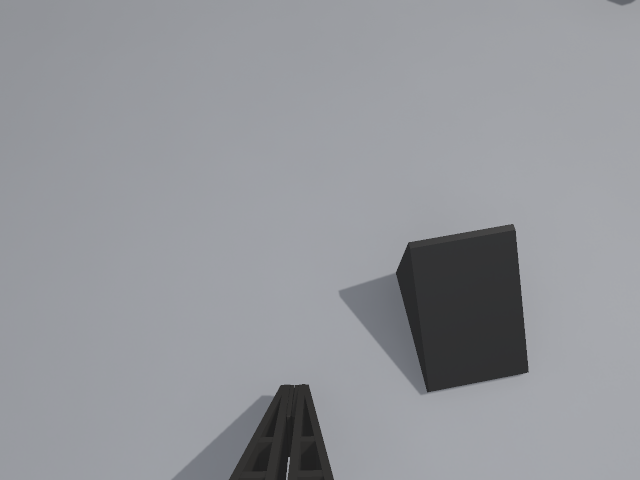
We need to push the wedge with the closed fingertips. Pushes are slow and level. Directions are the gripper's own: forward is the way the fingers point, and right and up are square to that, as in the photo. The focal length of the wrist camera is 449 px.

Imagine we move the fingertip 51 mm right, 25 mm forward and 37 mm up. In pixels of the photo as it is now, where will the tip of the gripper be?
[444, 259]

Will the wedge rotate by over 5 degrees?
Yes
